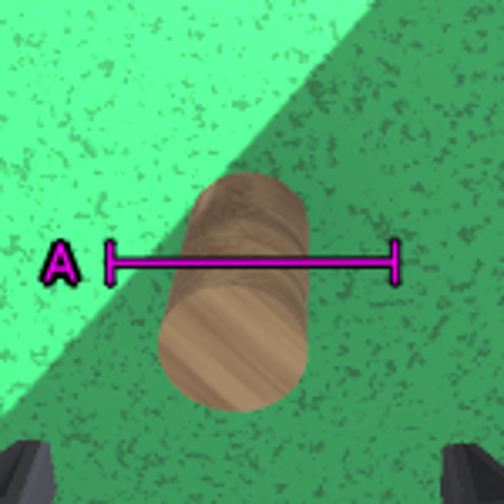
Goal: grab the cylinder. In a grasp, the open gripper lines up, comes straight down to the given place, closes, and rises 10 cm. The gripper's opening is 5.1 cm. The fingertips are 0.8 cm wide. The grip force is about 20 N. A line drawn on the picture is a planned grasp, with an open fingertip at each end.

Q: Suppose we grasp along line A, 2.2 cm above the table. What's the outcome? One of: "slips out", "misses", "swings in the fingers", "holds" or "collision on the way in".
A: holds
